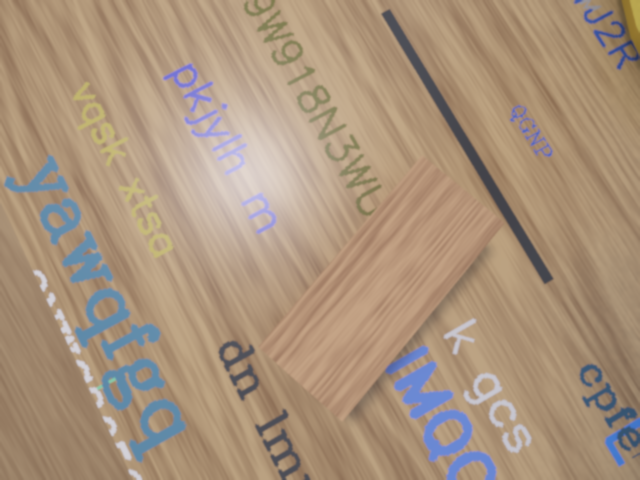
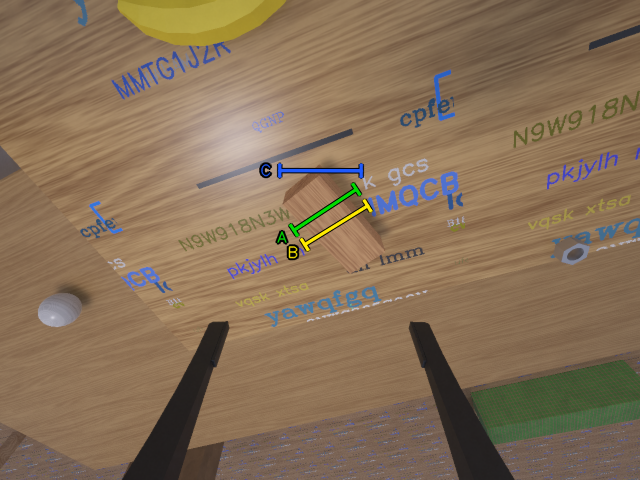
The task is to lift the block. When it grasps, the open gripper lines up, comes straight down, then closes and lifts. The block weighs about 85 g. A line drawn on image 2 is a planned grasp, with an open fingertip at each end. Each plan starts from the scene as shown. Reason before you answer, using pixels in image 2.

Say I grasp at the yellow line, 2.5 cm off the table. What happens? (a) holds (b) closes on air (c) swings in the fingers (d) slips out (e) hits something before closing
Open fingertips: (304, 244) and (367, 205)
Way in: clear.
The fingers overlap it by 0.5 cm from their tips.
Width at the pads: 4.4 cm
Once gripped, the pads press on it head-on.
Weight: about 85 g
Center of mass: (335, 222), 0.2 cm horizontally from the middle of where it's gripped
The pads can hold that.
Answer: a

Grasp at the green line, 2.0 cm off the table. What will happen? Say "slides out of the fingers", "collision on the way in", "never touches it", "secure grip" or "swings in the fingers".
Open fingertips: (293, 230) and (356, 189)
Way in: clear.
The fingers overlap it by 1.0 cm from their tips.
Width at the pads: 4.4 cm
Once gripped, the pads press on it head-on.
Weight: about 85 g
Center of mass: (335, 222), 2.0 cm horizontally from the middle of where it's gripped
The pads can hold that.
Answer: secure grip
